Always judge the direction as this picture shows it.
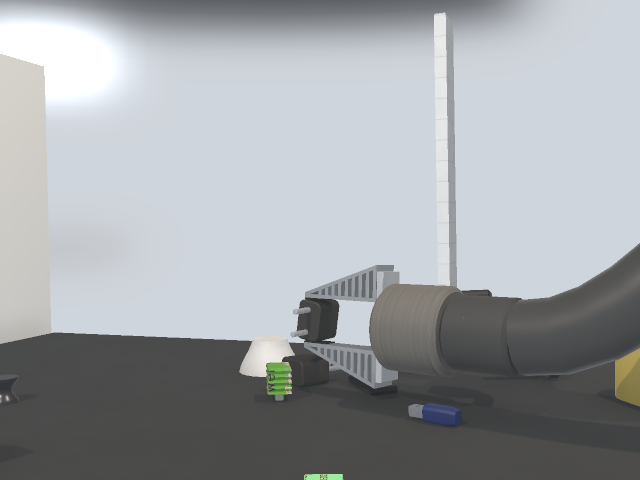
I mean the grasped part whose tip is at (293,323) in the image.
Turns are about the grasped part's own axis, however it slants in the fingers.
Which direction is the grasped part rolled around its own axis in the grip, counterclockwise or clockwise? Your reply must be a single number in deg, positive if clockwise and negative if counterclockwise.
9

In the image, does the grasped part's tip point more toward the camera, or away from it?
toward

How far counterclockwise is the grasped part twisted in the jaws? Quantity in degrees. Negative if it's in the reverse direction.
-9
